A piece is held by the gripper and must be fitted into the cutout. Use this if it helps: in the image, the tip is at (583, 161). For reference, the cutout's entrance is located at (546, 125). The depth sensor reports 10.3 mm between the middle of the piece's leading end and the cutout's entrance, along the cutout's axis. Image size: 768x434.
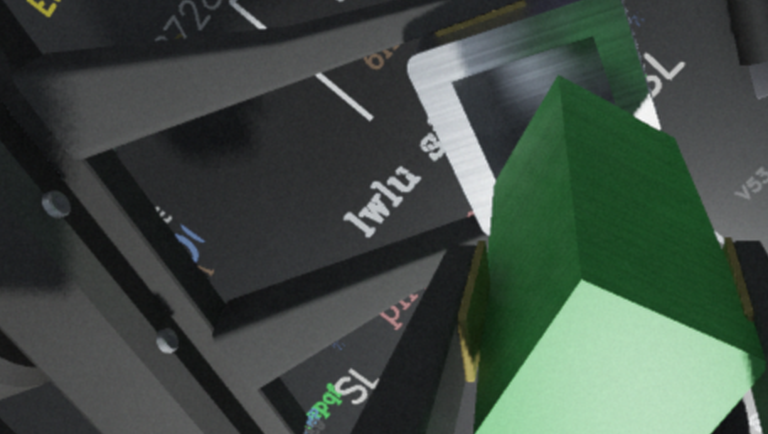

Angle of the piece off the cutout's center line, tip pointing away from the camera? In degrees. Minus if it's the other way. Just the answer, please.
+1
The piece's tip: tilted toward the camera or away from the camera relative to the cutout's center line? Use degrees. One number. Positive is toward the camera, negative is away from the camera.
-1
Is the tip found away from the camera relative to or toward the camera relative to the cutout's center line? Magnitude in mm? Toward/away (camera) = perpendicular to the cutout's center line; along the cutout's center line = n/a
Away, 2.5 mm
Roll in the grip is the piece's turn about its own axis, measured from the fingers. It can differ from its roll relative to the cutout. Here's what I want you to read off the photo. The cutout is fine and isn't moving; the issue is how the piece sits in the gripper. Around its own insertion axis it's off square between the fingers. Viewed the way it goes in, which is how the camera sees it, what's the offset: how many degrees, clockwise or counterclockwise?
32 degrees clockwise
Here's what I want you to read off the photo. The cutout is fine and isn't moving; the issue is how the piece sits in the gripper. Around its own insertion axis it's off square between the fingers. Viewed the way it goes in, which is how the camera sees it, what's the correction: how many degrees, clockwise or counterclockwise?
32 degrees counterclockwise
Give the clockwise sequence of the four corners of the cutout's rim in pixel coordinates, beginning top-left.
(450, 81), (593, 35), (636, 165), (505, 205)
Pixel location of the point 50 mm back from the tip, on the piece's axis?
(610, 335)
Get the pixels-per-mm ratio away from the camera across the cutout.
4.8
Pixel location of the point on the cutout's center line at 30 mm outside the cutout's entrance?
(542, 202)
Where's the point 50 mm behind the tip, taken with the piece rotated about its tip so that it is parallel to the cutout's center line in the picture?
(591, 339)
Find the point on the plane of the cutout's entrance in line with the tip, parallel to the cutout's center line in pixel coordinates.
(582, 138)
